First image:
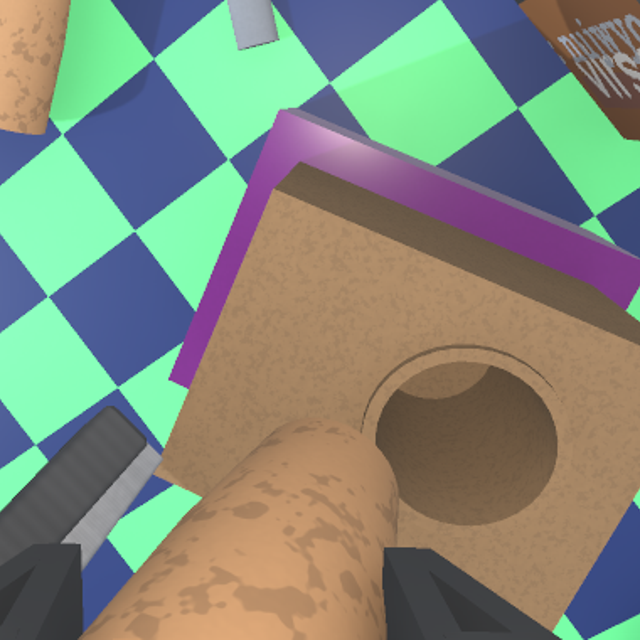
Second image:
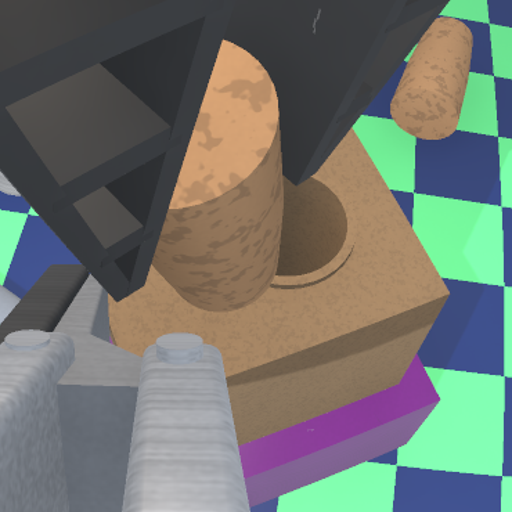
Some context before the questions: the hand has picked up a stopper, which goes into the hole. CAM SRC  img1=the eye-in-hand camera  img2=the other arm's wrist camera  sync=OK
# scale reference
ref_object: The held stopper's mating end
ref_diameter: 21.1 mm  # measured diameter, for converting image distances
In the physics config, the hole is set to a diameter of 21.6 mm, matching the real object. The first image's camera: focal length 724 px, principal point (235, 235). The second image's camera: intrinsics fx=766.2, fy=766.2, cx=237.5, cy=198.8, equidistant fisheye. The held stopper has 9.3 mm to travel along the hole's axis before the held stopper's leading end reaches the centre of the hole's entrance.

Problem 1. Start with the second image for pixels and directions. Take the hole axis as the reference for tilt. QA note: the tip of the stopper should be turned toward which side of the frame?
Left
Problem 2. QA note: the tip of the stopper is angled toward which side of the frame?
Right
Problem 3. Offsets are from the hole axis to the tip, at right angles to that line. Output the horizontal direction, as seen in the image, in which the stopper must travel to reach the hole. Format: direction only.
right
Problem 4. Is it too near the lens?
Yes
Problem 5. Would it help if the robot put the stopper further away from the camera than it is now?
Yes
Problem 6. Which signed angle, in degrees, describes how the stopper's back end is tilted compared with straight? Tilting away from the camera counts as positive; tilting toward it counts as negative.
-8.0°
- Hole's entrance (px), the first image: (464, 445)
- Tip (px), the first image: (323, 488)
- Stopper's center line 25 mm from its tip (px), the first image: (253, 637)
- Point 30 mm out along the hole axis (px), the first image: (517, 612)
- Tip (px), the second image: (222, 259)
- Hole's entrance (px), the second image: (285, 221)
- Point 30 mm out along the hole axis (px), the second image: (300, 105)
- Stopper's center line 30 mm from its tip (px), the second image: (189, 161)
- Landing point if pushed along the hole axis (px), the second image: (222, 287)
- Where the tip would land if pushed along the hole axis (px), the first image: (326, 450)
